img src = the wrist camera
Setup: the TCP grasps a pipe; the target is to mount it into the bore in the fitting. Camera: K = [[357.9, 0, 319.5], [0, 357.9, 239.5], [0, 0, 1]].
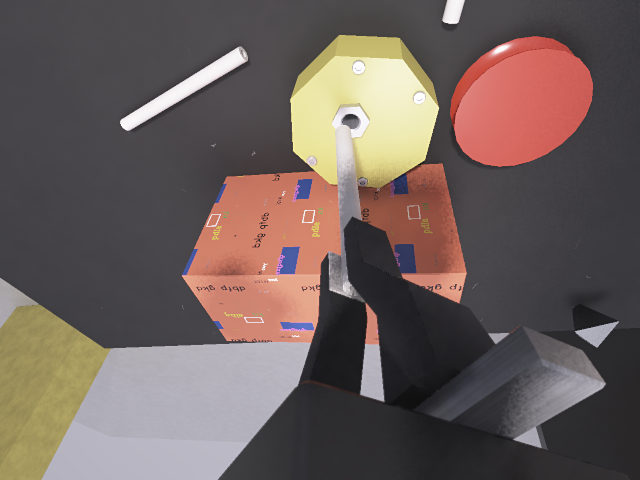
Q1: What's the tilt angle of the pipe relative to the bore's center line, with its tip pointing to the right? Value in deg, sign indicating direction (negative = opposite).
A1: -5

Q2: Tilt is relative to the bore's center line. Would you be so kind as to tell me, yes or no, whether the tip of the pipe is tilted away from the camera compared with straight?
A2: Yes

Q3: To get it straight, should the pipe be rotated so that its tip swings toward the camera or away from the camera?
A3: Toward the camera

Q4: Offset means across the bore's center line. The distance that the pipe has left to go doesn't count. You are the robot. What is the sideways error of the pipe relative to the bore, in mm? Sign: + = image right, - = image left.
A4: -4 mm

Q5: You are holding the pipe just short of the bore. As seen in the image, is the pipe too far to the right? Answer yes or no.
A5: No

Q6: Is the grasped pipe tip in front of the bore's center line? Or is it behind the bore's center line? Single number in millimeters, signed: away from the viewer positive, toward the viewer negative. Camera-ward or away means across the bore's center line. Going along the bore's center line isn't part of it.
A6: -3

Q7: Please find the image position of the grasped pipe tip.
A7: (343, 132)

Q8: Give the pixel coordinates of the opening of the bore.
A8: (350, 122)

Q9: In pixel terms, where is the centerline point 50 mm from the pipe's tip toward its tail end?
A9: (347, 185)

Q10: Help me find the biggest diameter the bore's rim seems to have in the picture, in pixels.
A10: 17 px

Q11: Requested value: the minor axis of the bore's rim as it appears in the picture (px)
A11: 16 px

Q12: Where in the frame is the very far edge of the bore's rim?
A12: (349, 130)

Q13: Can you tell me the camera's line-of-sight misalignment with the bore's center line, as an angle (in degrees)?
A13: 29 degrees

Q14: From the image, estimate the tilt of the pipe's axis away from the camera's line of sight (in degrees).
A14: 26 degrees

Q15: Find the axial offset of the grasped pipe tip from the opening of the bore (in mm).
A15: 15 mm

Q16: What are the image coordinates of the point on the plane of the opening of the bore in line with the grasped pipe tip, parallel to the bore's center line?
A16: (344, 117)
